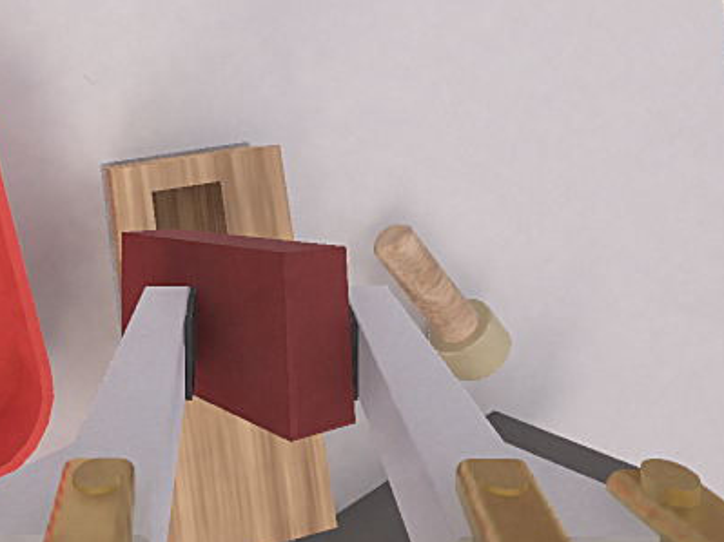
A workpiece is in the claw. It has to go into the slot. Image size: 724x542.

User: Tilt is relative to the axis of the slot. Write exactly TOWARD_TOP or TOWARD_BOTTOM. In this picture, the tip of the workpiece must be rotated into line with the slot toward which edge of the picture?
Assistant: TOWARD_TOP
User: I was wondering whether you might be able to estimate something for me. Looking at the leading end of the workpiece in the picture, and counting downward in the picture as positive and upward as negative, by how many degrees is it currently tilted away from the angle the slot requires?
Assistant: +2°
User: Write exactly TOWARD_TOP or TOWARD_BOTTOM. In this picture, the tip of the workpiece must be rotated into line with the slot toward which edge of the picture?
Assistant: TOWARD_TOP
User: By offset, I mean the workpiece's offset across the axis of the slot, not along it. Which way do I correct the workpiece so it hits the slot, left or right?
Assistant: right
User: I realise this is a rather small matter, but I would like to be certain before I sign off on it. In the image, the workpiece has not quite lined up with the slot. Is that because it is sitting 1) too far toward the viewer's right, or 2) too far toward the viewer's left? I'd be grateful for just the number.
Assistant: 2
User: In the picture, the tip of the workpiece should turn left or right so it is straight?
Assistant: right
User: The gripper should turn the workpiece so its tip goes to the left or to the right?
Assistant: So the tip goes to the right.
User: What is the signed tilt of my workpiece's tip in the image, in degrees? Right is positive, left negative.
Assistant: -22°
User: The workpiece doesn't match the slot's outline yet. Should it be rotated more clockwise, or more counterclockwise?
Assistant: It should be rotated more counterclockwise.
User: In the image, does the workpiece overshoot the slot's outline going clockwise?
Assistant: Yes.
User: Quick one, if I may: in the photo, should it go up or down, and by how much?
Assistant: Up, 6.4 mm
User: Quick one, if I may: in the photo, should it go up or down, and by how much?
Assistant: Up, 6.4 mm
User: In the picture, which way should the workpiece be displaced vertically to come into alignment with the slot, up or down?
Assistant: Up
